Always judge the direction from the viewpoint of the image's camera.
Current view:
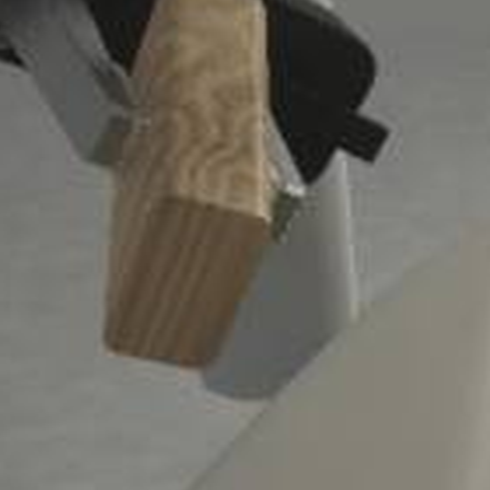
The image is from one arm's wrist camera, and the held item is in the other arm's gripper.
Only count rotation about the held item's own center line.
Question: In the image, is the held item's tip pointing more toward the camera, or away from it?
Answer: Toward
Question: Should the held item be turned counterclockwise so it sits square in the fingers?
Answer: No
